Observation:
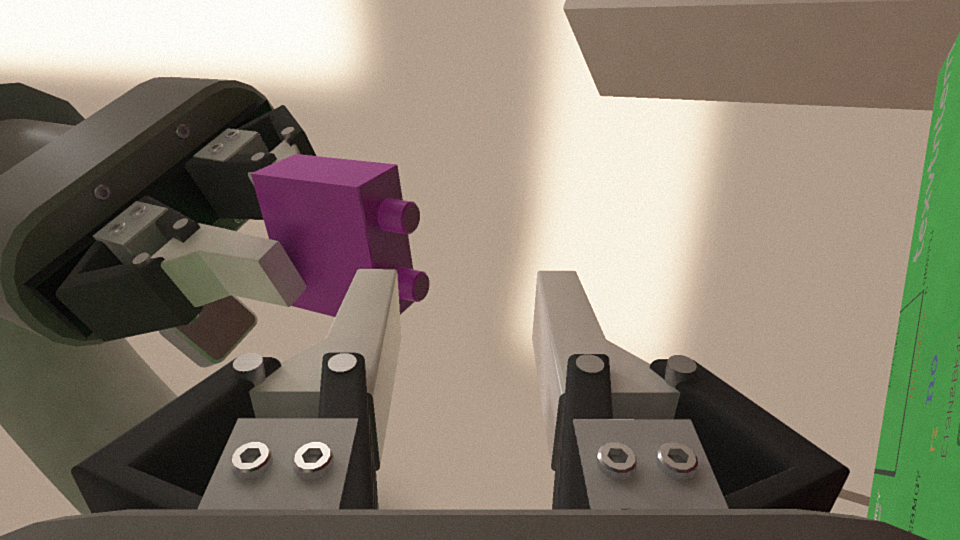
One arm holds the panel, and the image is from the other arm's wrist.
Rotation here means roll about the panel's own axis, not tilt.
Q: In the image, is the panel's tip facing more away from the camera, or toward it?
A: Toward
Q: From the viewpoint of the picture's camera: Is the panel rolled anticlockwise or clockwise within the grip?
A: Clockwise
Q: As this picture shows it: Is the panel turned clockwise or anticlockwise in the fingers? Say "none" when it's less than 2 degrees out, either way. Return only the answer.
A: Clockwise
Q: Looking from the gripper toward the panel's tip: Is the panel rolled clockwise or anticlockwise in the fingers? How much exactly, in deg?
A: 17 degrees anticlockwise
